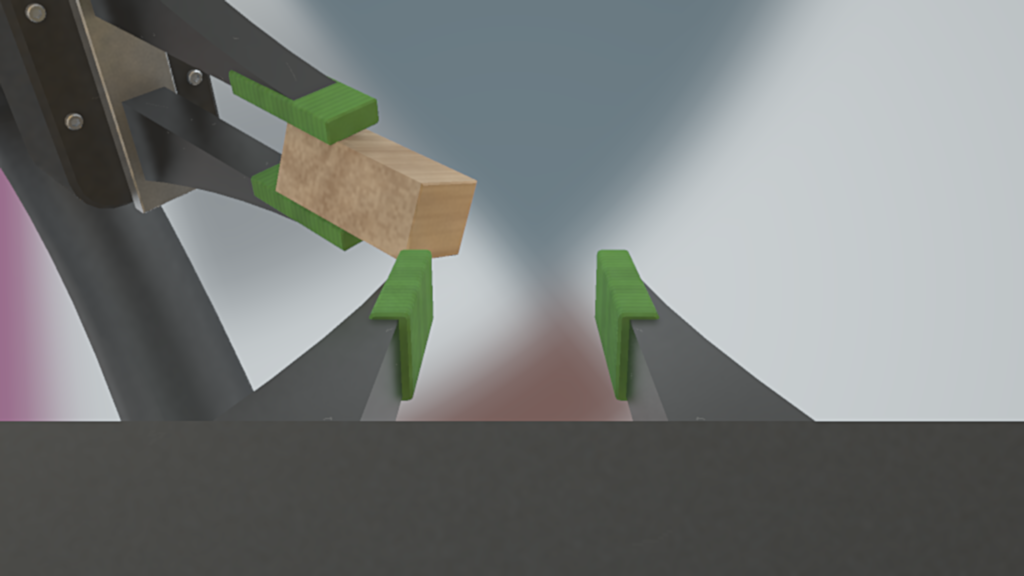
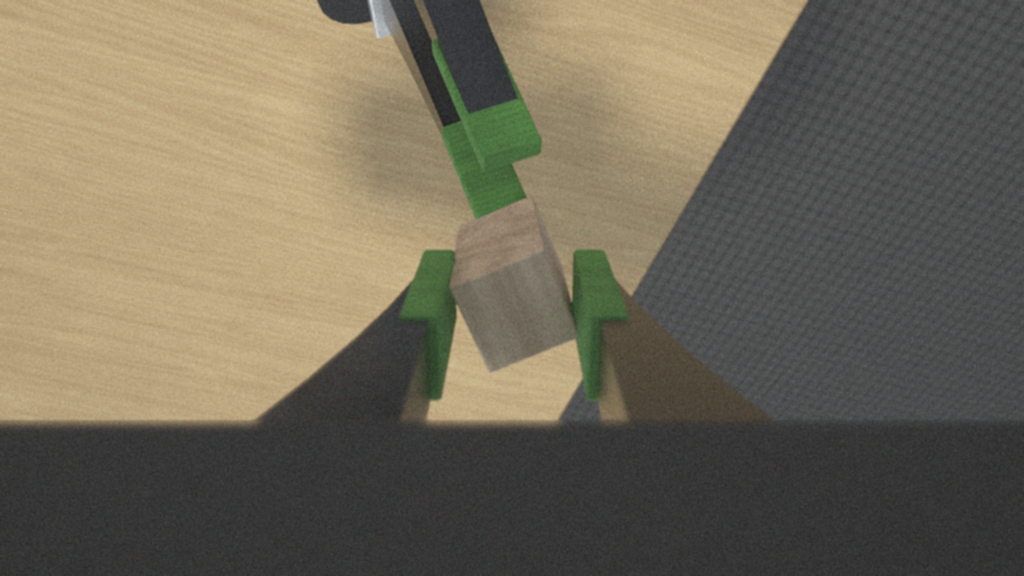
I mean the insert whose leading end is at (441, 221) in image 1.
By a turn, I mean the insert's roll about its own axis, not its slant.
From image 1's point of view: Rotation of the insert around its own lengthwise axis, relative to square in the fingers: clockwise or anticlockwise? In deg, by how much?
clockwise, 23°
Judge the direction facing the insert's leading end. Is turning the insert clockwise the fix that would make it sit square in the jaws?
no
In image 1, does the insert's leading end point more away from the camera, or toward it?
toward
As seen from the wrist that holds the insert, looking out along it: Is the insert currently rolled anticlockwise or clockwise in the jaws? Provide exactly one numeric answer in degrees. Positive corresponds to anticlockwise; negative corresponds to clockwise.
23
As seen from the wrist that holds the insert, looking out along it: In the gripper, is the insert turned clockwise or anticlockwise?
anticlockwise
